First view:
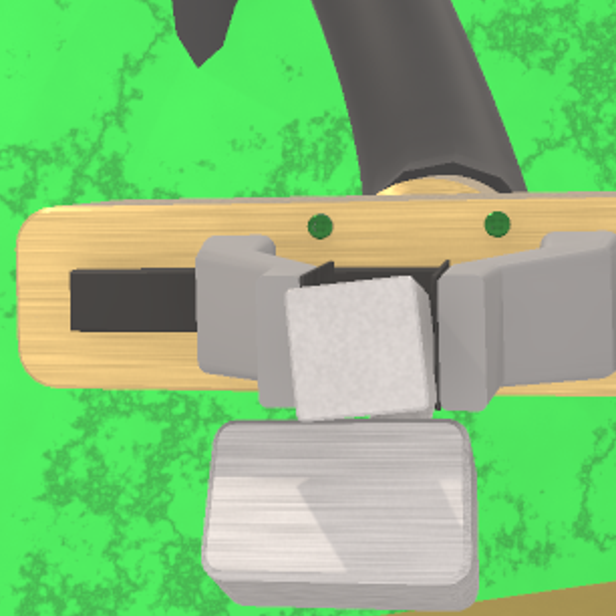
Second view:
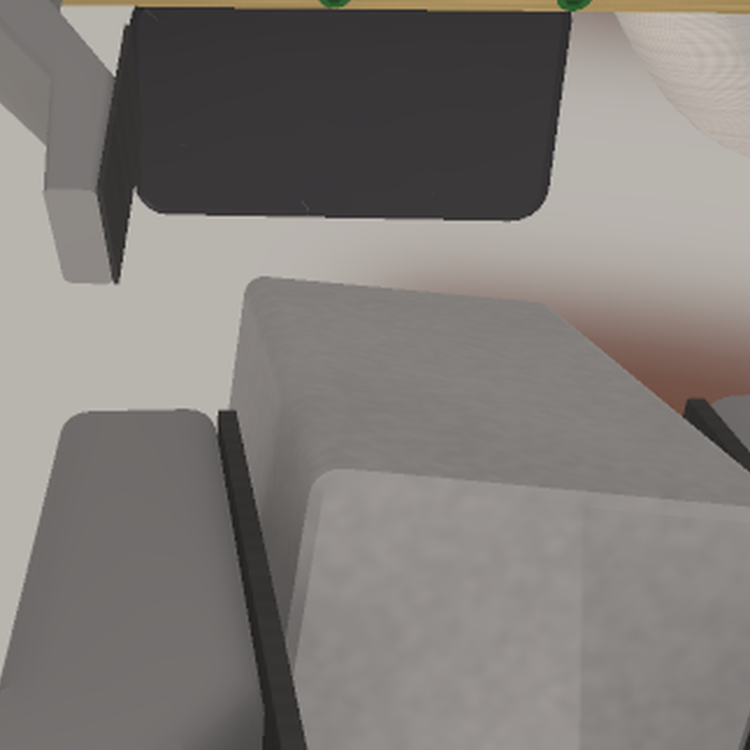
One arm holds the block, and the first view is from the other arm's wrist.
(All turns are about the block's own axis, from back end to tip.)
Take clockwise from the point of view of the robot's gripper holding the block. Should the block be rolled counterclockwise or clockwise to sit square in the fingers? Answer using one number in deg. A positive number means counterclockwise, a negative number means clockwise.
6

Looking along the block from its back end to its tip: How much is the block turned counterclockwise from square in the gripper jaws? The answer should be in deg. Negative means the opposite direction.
-6
